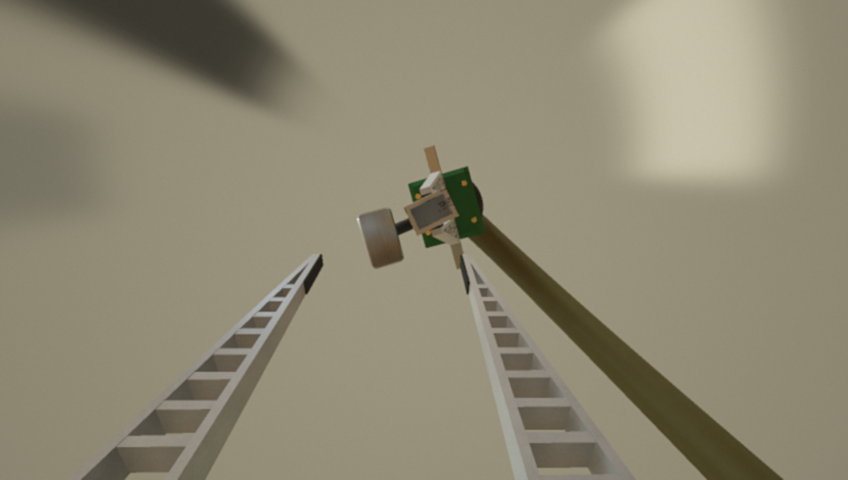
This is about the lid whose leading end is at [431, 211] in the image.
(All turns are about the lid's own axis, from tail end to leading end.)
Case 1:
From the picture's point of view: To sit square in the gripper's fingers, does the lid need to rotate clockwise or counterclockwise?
Clockwise
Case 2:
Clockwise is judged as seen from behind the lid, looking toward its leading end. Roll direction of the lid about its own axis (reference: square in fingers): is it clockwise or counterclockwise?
Clockwise
